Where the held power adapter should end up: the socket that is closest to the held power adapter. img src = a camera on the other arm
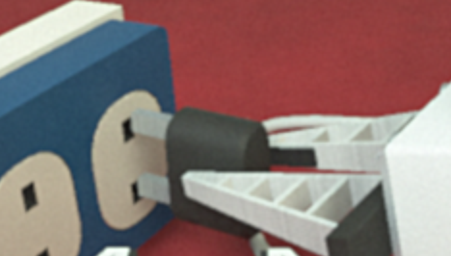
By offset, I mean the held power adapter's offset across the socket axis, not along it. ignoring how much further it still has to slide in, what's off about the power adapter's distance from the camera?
it's too close
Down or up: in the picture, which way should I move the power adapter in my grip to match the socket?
down
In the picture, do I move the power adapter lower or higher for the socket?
Move it lower in the picture.
